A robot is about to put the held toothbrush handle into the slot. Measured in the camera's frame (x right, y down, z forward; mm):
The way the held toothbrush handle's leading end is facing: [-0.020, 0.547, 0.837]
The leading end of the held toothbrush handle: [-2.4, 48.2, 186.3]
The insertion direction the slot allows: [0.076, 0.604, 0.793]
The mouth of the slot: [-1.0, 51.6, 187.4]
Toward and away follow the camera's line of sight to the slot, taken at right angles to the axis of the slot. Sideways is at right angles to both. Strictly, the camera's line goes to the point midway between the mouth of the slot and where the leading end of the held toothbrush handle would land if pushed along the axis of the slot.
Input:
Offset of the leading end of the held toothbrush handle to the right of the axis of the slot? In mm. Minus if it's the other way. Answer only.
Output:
-1

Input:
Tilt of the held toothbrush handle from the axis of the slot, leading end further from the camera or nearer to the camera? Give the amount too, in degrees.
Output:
5.2° further

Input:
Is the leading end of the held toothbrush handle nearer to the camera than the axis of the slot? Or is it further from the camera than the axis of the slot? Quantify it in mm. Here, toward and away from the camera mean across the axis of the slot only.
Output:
2 mm further

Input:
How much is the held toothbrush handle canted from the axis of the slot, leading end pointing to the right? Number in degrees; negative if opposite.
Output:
-4.6
